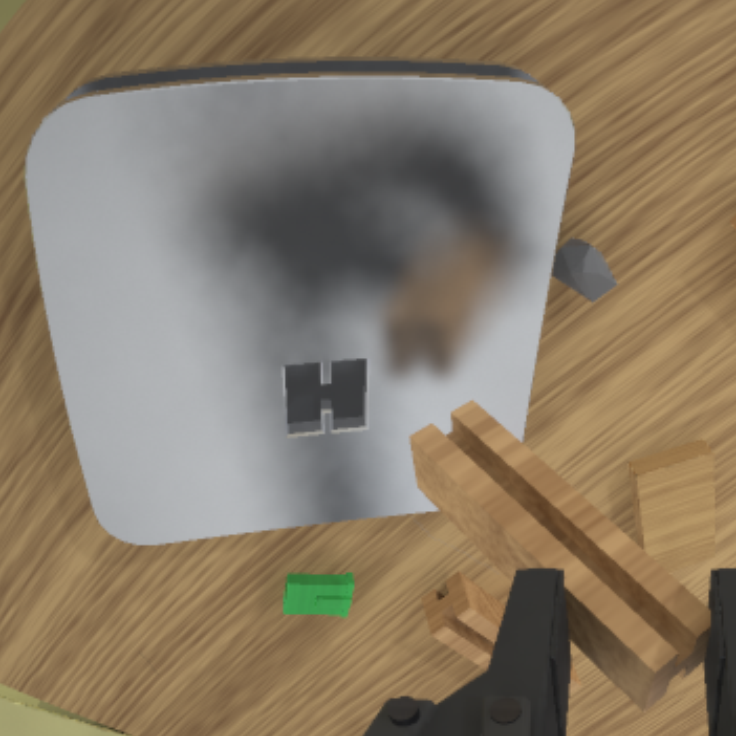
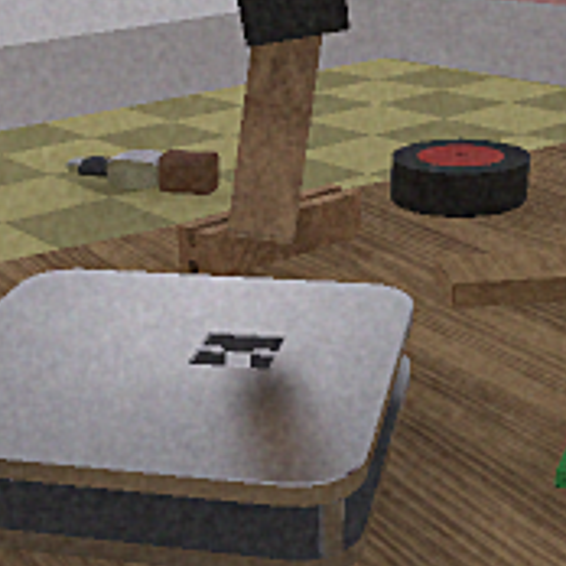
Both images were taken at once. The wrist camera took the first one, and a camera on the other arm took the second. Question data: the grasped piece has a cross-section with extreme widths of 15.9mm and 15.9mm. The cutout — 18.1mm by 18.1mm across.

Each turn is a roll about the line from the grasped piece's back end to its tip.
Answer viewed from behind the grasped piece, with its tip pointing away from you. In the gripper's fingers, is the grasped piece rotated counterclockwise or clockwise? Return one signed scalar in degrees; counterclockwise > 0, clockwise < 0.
-8.6
